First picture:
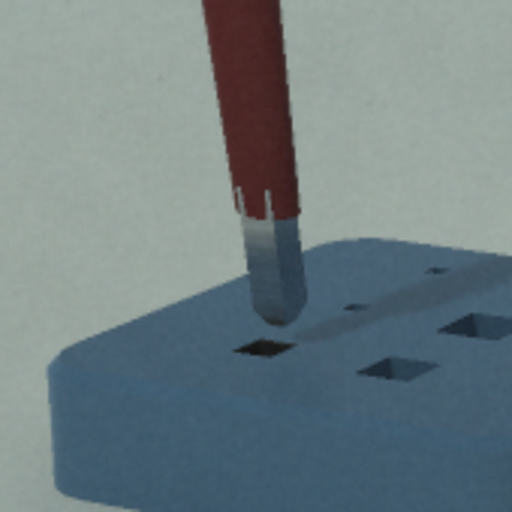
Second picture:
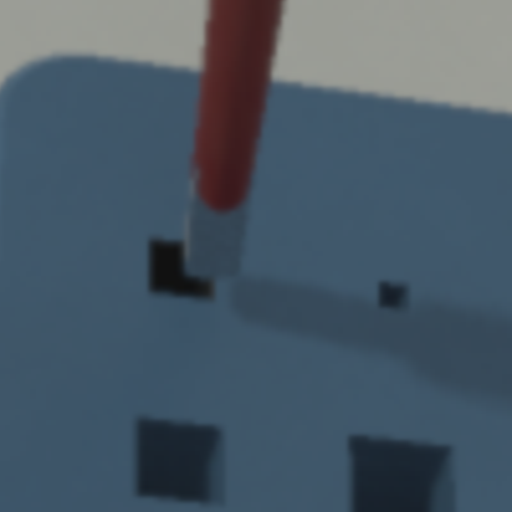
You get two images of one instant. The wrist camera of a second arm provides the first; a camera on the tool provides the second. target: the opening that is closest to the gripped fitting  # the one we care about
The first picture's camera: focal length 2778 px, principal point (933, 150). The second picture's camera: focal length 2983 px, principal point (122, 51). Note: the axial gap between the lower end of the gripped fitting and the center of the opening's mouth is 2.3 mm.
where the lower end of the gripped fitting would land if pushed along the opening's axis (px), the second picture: (201, 285)
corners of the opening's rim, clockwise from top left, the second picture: (151, 239), (211, 247), (211, 298), (151, 290)
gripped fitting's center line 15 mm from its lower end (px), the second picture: (227, 135)
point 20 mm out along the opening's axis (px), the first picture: (256, 142)
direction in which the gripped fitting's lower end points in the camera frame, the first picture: [0.04, 0.93, 0.36]
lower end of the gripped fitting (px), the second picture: (208, 266)

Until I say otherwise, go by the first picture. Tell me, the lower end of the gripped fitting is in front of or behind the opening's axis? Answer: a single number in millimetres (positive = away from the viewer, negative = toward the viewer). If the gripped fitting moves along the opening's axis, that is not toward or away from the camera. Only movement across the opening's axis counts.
0.4
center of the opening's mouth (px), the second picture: (181, 269)
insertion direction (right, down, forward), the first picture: [-0.01, 0.97, 0.23]
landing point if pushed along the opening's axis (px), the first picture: (283, 345)
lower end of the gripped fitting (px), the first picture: (282, 322)
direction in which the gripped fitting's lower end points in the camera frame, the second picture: [-0.05, 0.61, 0.79]
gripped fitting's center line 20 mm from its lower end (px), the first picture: (256, 124)

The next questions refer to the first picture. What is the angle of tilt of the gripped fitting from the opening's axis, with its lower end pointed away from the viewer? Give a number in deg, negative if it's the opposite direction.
6.9
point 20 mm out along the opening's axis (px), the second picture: (249, 94)
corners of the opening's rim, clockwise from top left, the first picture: (233, 351), (260, 339), (296, 345), (270, 357)
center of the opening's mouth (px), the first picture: (265, 348)

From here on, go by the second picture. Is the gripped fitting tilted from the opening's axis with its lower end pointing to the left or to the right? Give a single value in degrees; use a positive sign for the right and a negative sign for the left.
7.7

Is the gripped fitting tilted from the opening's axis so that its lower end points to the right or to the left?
right

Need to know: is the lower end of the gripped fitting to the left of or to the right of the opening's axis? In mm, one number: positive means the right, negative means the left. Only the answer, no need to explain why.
1.7

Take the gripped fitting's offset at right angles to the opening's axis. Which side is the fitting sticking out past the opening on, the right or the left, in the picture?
right
